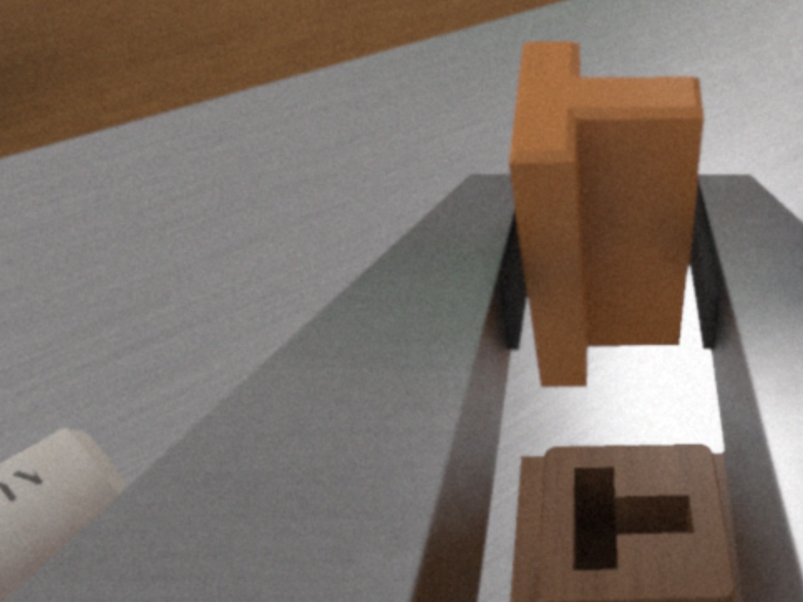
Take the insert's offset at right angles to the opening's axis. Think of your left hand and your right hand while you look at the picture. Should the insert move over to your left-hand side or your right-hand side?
It should move over to the right-hand side.
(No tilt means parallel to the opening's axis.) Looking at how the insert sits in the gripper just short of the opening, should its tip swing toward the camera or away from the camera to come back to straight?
Its tip should swing 14° toward the camera.
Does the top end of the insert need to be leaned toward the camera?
No
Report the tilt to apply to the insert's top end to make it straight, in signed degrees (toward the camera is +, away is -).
-14°
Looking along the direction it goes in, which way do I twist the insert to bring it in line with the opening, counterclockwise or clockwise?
Twist it 2° counterclockwise.
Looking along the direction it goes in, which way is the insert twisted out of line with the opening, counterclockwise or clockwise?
It's twisted 2° clockwise out of line.
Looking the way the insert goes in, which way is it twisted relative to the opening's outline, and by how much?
Clockwise, 2°
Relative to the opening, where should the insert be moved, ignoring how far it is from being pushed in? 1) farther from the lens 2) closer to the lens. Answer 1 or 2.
2
